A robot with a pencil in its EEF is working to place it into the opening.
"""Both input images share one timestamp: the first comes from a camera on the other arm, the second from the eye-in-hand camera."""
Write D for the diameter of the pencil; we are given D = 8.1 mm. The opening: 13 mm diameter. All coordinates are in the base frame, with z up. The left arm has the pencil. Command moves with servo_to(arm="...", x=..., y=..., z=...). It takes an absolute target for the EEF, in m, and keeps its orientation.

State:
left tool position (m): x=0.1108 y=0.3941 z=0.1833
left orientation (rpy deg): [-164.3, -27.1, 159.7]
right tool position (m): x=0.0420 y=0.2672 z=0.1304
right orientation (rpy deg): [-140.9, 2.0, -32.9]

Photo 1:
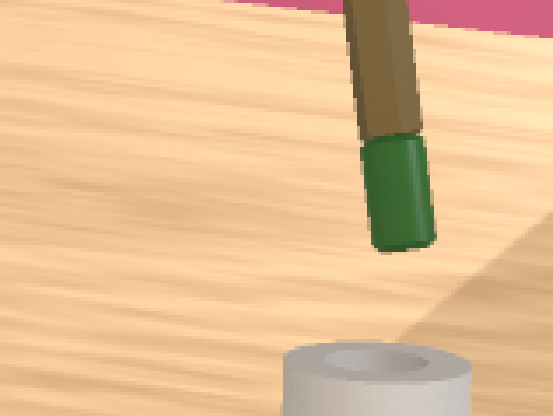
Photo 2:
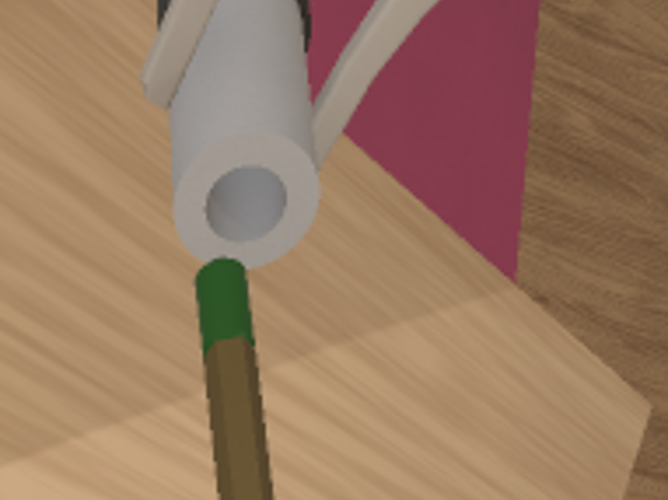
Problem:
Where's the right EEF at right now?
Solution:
x=0.0420 y=0.2672 z=0.1304
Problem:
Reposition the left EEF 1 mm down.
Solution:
servo_to(arm="left", x=0.1108, y=0.3941, z=0.1823)
